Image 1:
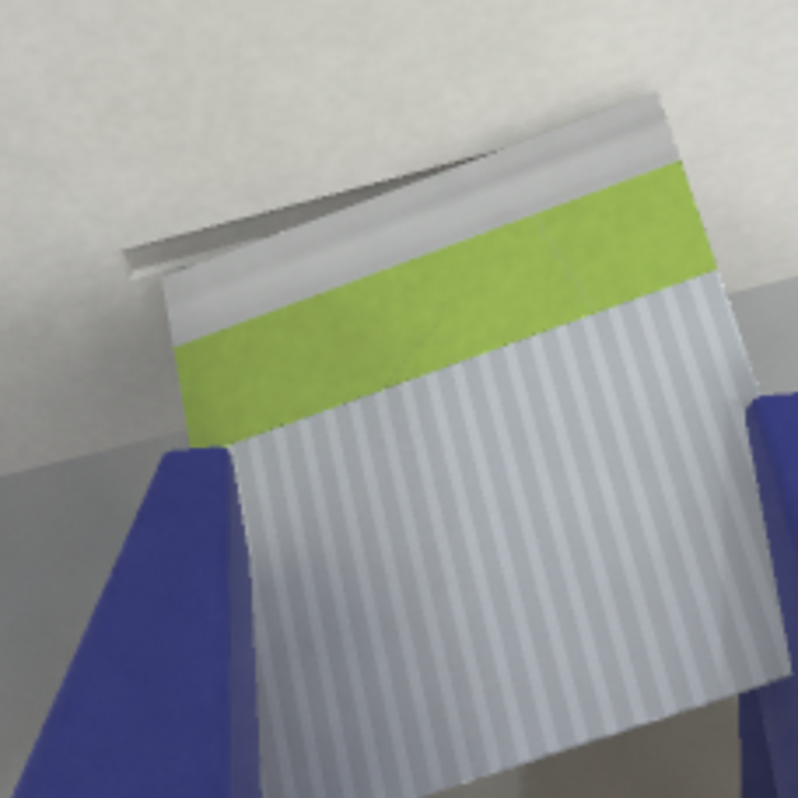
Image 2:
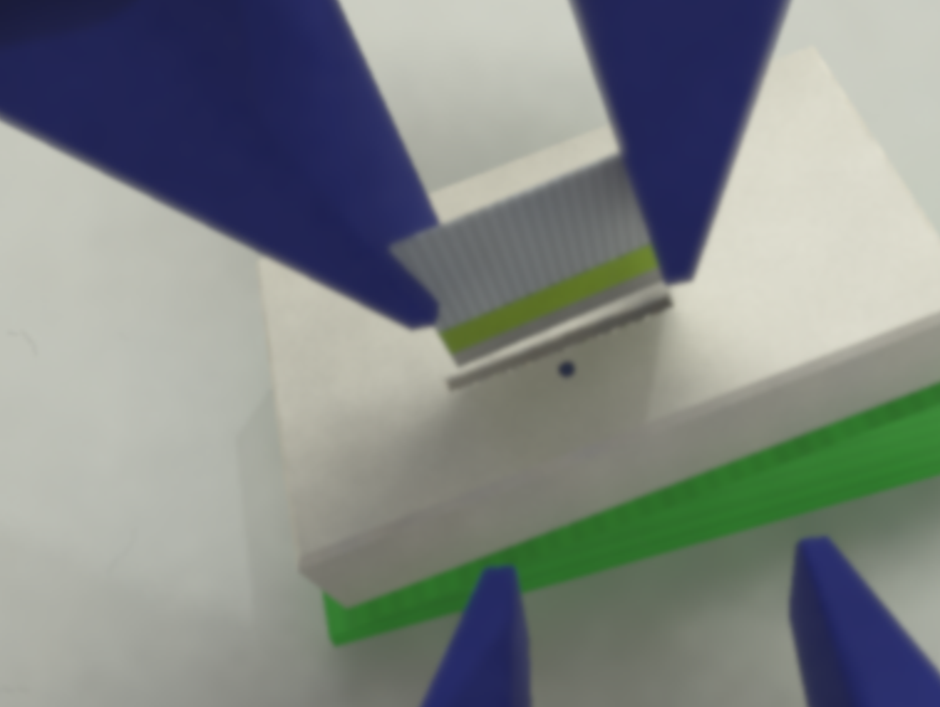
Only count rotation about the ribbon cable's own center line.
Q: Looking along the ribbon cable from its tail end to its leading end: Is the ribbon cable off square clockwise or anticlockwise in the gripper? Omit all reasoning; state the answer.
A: anticlockwise

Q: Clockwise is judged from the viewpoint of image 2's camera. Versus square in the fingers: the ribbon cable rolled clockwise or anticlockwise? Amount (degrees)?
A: anticlockwise, 17.9 degrees
